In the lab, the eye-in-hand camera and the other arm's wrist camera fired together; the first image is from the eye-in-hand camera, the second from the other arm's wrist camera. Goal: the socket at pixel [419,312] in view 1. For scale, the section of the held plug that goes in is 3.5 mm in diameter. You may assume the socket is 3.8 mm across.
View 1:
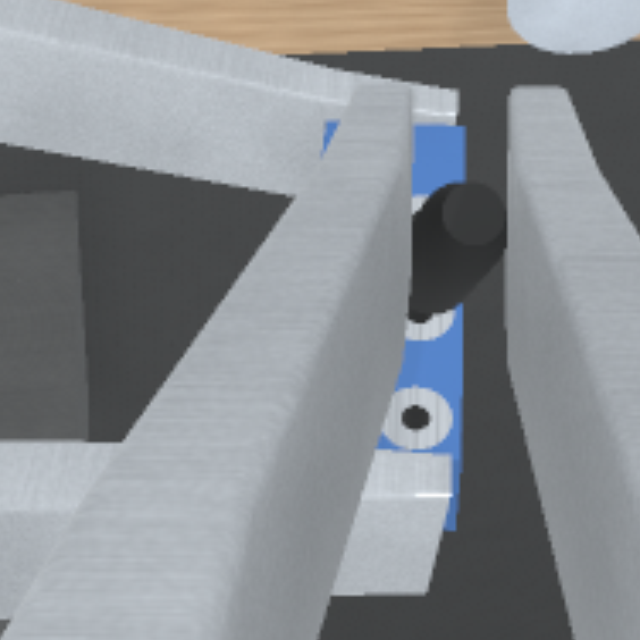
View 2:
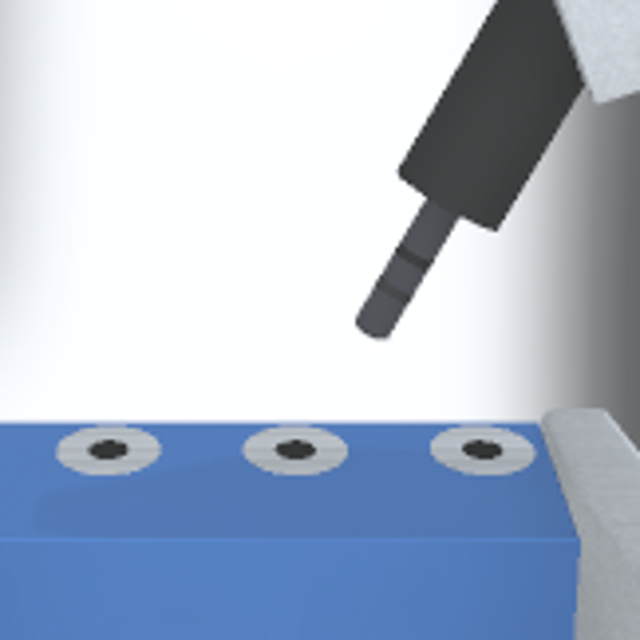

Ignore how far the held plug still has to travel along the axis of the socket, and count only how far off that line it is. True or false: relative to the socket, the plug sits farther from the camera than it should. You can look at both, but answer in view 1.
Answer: False
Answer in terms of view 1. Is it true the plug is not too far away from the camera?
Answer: Yes
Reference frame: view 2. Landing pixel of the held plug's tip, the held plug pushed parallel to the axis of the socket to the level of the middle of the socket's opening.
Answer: [365, 452]
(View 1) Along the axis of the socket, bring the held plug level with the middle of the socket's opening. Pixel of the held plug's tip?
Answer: [414, 350]
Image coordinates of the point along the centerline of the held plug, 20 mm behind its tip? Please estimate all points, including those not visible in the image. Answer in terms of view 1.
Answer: [438, 262]
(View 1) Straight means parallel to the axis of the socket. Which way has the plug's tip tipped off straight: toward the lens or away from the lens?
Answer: Away from the lens, by 29°.
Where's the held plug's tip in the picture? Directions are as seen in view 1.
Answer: [417, 292]
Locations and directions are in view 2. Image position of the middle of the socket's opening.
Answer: [295, 450]
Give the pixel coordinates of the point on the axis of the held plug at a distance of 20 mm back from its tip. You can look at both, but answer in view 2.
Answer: [481, 142]
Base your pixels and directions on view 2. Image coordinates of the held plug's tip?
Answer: [368, 333]
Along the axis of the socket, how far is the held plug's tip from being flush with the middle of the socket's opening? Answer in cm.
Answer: 1.21 cm
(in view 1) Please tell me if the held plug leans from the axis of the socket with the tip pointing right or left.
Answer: left
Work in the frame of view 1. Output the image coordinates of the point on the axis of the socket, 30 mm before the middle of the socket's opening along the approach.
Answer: [427, 162]
